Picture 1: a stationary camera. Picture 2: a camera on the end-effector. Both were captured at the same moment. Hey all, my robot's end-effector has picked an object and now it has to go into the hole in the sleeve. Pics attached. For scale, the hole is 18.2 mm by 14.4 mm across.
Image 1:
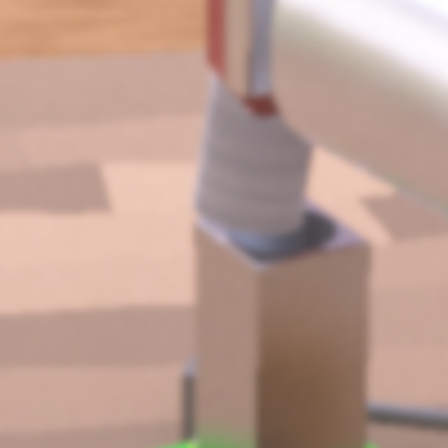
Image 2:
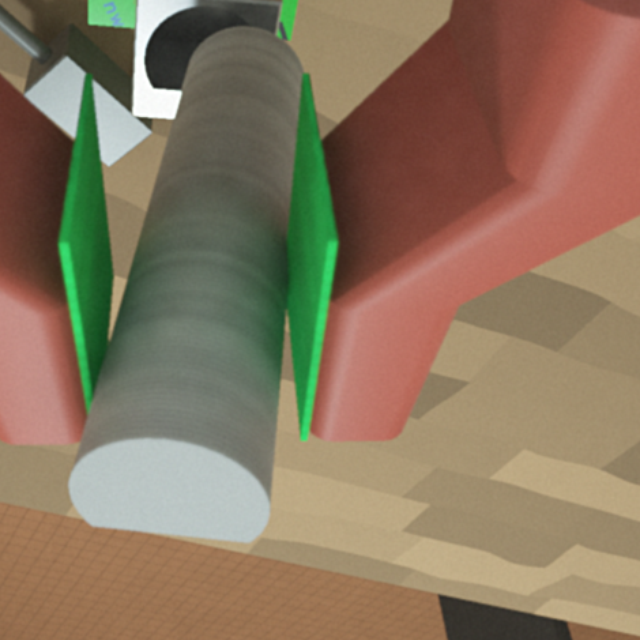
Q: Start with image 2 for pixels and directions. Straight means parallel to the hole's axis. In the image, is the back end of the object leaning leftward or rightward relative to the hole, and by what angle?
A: Leftward, 8°
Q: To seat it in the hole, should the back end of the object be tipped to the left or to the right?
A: right
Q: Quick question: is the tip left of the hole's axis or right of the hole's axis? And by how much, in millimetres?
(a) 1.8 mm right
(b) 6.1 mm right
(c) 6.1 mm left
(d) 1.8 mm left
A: b
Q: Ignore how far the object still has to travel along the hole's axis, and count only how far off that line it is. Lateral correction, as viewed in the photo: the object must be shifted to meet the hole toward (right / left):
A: Left
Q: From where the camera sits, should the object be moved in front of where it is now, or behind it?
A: in front
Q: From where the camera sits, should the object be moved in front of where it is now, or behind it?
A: in front
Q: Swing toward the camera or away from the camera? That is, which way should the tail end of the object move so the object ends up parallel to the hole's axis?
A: away
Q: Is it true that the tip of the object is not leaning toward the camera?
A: Yes
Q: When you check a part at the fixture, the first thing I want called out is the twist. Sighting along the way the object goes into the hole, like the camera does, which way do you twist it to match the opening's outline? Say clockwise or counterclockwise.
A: clockwise
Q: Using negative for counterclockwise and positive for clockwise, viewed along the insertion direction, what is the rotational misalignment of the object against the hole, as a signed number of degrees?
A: -5°
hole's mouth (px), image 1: (282, 229)
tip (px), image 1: (247, 211)
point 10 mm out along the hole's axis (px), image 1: (282, 172)
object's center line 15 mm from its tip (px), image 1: (261, 124)
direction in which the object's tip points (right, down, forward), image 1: [-0.18, 0.90, 0.41]
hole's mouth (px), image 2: (203, 62)
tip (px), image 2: (245, 83)
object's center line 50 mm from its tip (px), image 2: (203, 313)
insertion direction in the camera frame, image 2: [-0.02, -0.73, 0.68]
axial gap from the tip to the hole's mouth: 4.2 mm
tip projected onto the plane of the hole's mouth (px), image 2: (244, 68)
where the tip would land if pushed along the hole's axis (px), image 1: (246, 236)
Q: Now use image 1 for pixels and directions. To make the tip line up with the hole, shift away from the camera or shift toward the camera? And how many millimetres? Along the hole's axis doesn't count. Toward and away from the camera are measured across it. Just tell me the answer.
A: away, 2.8 mm
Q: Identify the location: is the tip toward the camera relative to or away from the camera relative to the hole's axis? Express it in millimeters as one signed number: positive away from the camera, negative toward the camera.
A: -2.8
